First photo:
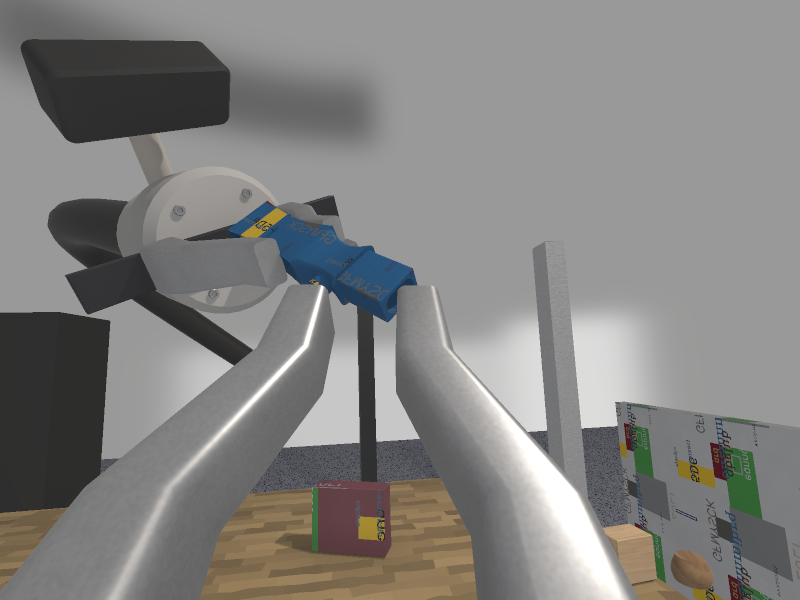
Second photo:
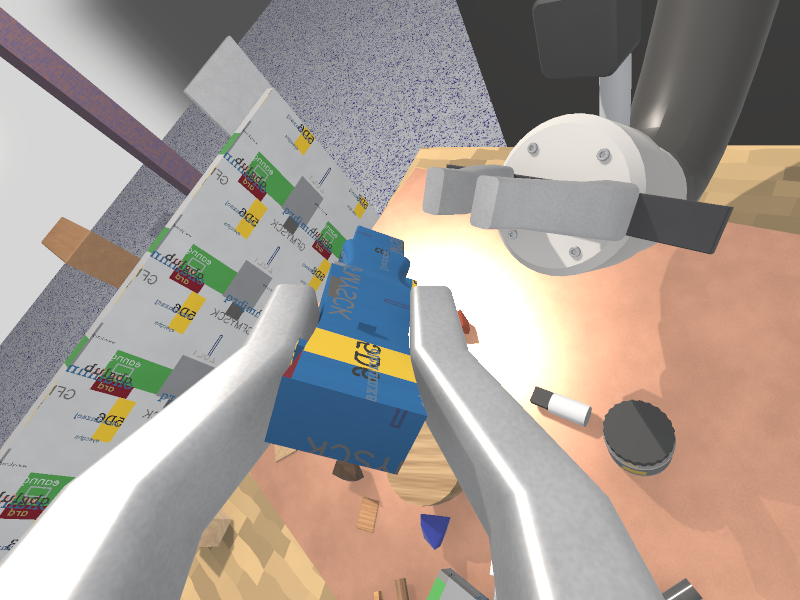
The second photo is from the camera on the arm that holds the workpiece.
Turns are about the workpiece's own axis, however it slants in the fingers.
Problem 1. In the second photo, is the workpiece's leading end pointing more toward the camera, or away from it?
Away
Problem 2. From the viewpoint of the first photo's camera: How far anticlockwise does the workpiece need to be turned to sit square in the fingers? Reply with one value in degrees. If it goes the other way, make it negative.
-20
